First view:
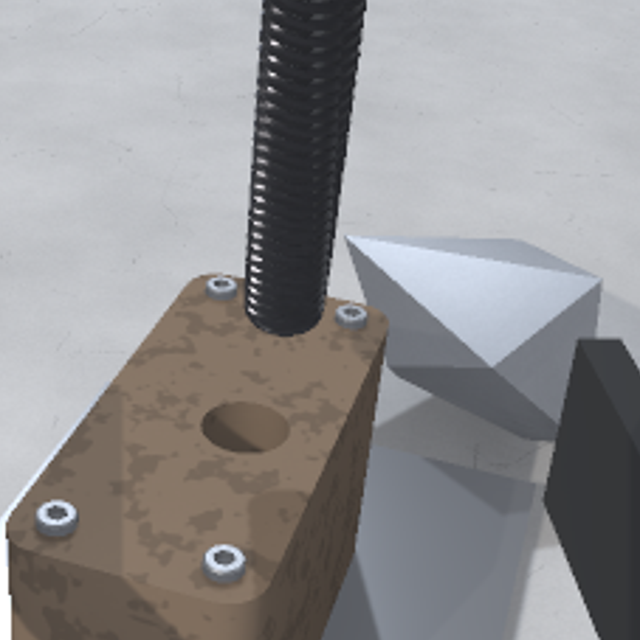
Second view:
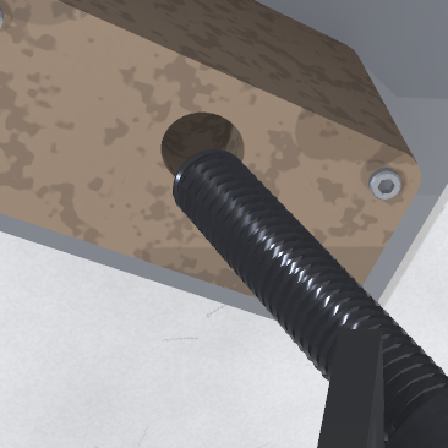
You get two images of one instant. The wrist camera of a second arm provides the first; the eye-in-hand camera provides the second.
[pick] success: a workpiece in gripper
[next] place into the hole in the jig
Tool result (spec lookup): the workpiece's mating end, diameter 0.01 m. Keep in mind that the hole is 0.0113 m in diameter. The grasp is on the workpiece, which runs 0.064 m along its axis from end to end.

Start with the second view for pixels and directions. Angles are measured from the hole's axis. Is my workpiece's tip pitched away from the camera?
No.
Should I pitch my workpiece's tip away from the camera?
Yes.
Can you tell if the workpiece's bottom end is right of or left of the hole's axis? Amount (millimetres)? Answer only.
Left, 0.3 mm
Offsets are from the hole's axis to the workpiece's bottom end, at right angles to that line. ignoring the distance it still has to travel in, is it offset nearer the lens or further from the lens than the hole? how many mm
nearer the lens, 3.8 mm
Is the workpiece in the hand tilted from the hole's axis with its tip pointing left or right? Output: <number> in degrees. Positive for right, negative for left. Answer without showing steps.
-17
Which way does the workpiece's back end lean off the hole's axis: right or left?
Right
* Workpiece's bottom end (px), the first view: (283, 307)
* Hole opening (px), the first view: (245, 427)
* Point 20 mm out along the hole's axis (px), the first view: (256, 290)
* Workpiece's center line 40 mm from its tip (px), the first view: (310, 35)
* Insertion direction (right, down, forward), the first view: [-0.06, 0.83, 0.56]
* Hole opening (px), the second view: (203, 150)
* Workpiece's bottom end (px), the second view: (208, 181)
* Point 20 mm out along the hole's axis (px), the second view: (219, 218)
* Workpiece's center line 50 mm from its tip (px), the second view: (419, 414)
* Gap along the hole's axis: 17.0 mm
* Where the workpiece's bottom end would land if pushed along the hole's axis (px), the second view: (194, 125)
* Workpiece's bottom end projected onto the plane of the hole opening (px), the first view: (272, 421)
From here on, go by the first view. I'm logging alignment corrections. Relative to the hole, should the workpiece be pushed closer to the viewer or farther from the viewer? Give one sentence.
It should be pushed closer to the viewer.
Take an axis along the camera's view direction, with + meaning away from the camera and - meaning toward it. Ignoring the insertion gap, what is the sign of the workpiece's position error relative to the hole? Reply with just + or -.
+
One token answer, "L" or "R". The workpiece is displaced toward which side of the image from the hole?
R
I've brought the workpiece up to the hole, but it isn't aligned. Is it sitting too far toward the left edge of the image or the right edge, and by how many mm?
The right edge, 3.4 mm
